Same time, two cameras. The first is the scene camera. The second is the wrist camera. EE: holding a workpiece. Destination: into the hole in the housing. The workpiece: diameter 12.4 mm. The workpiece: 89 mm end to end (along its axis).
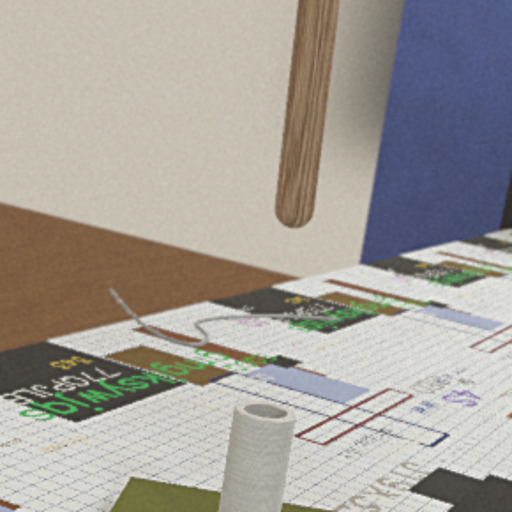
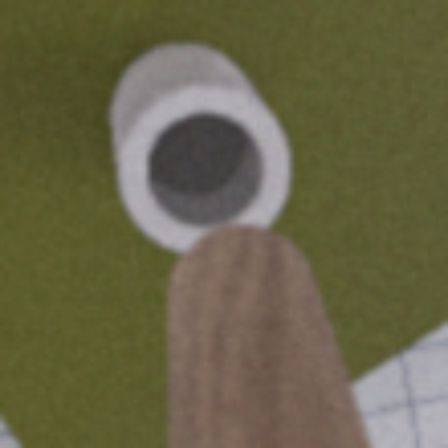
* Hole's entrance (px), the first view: [265, 410]
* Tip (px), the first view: [292, 227]
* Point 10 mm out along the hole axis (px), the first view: [269, 381]
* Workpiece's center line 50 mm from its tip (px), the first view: [311, 63]
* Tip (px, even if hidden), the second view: [239, 281]
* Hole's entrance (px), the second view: [204, 170]
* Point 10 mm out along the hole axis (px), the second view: [209, 185]
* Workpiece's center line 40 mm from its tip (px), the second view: [260, 406]
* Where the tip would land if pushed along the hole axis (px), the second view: [198, 169]
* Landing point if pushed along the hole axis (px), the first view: [263, 410]
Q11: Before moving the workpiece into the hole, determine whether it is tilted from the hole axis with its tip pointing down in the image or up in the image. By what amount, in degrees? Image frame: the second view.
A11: Down, 1°
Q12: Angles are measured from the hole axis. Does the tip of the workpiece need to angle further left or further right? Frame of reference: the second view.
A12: Further left
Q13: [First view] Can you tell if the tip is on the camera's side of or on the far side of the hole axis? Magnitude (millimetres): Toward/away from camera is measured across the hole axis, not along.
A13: Camera's side, 0.5 mm
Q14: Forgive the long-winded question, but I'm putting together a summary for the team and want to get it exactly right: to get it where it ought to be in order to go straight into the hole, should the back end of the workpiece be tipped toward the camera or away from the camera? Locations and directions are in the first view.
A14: Away
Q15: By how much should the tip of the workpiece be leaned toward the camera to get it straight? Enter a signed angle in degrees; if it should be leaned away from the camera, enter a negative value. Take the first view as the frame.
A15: 2°
